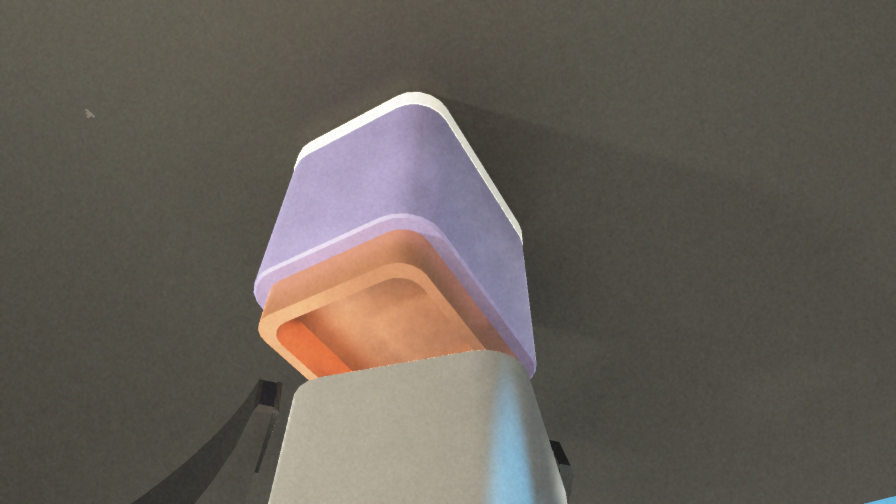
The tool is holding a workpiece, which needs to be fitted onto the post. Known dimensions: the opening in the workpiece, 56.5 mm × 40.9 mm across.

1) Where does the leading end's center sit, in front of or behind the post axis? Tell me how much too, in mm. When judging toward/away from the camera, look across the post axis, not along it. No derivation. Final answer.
behind, 5.0 mm
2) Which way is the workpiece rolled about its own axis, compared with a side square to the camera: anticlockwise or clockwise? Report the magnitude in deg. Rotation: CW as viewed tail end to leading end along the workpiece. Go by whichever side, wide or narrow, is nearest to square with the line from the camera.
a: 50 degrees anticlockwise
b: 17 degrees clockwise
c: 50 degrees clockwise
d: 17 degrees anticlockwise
d
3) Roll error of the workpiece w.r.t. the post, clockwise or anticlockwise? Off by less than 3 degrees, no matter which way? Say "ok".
clockwise
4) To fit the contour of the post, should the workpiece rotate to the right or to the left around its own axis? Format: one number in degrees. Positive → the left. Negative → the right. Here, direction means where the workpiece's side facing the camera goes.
14
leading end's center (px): (441, 453)
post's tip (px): (399, 370)
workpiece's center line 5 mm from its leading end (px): (441, 476)
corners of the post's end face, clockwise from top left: (246, 324), (410, 254), (534, 409), (391, 453)
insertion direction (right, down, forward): [0.01, -0.65, 0.76]
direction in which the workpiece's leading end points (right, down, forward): [0.01, -0.65, 0.76]
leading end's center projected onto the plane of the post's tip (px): (443, 386)
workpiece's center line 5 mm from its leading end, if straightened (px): (441, 476)
